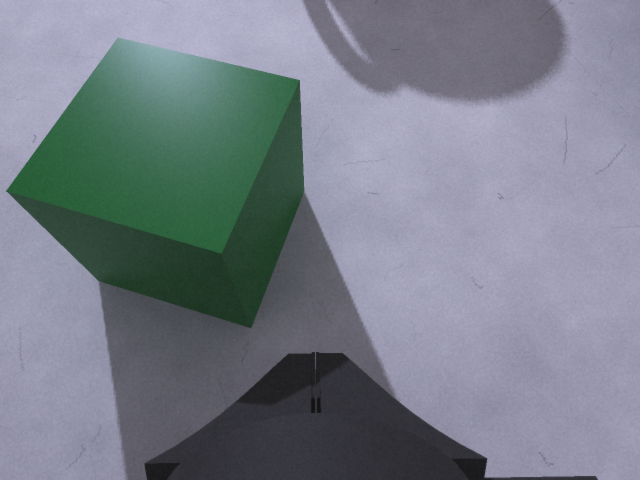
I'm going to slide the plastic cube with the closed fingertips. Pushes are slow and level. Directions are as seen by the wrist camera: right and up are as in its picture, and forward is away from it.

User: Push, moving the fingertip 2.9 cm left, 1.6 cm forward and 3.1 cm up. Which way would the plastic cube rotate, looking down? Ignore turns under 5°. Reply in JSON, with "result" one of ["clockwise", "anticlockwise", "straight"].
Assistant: {"result": "clockwise"}

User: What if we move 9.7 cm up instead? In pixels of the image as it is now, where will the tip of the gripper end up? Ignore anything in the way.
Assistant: [315, 14]
